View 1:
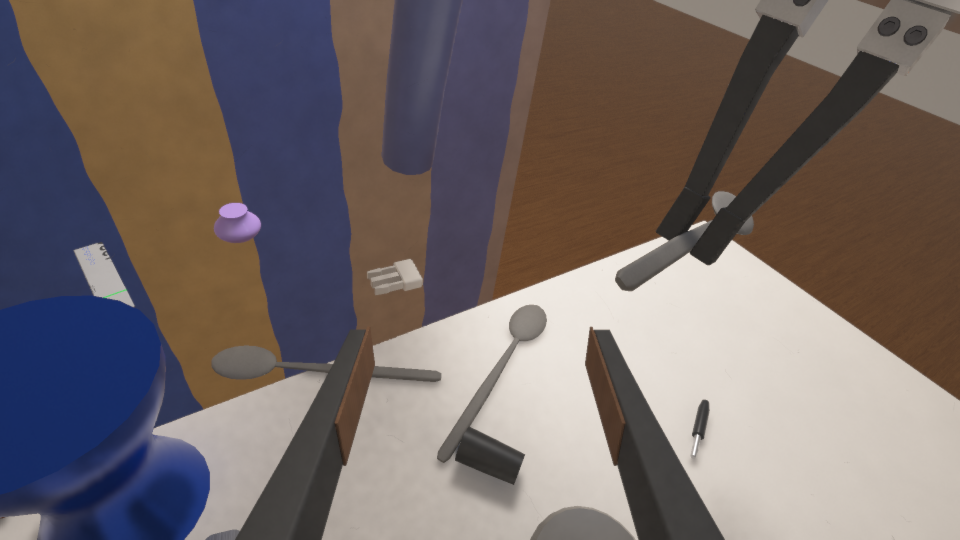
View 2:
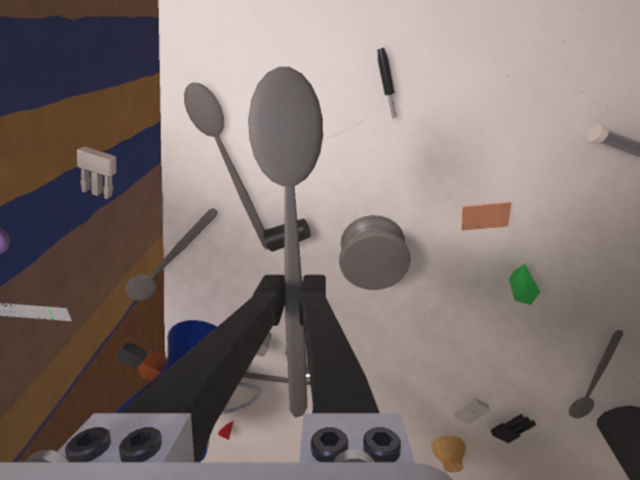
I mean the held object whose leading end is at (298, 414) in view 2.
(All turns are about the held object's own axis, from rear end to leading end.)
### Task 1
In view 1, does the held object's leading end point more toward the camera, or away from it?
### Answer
Toward

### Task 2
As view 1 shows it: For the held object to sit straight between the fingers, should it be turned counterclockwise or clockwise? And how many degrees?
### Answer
Counterclockwise, 21°

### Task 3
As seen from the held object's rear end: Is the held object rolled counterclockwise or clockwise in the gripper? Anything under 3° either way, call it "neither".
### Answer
Counterclockwise

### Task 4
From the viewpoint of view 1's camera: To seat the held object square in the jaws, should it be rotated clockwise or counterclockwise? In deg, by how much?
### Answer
Counterclockwise, 21°

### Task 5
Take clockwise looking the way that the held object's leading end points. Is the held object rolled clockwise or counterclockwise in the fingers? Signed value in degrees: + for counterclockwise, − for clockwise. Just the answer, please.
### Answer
21
